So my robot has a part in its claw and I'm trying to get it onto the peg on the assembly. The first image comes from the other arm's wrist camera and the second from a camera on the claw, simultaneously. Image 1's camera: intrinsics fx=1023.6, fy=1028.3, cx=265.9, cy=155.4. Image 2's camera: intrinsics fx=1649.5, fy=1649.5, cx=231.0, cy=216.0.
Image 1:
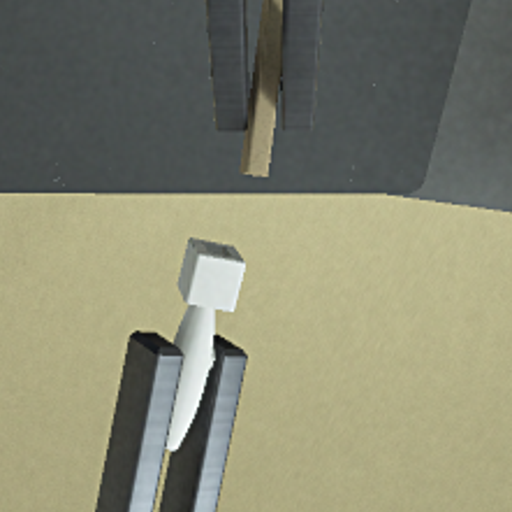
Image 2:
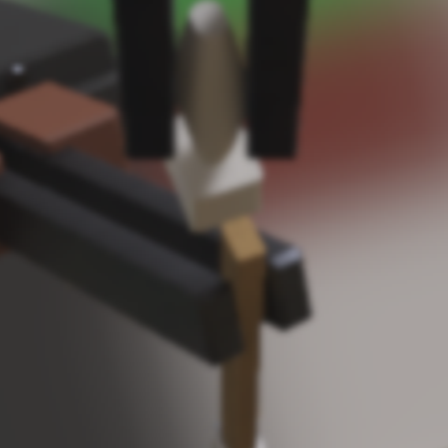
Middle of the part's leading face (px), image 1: (217, 249)
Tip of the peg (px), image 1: (253, 174)
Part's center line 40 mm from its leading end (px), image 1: (168, 441)
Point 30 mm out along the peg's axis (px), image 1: (232, 328)
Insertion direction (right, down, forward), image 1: [0.13, -0.99, 0.03]
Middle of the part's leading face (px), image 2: (212, 185)
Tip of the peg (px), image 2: (243, 237)
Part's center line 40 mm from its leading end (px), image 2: (209, 22)
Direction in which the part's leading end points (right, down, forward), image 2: [0.00, 0.44, 0.90]
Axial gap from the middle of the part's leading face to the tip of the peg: 15 mm
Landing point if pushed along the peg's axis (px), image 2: (212, 251)
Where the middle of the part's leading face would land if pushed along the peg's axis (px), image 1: (227, 171)
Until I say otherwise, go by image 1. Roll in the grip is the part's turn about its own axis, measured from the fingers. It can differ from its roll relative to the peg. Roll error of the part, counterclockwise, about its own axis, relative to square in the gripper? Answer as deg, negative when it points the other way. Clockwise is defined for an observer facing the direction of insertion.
20
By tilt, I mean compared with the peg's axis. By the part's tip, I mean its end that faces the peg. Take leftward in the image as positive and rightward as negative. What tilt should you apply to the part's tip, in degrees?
6°
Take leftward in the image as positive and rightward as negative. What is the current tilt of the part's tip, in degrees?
-6°
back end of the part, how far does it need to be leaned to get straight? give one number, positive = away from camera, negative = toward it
-9°
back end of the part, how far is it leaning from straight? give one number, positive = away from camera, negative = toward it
+9°
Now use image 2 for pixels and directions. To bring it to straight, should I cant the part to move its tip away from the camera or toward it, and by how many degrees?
Tip toward the camera, 11°
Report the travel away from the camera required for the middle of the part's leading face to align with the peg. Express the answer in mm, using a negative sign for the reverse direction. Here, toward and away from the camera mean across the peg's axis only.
3
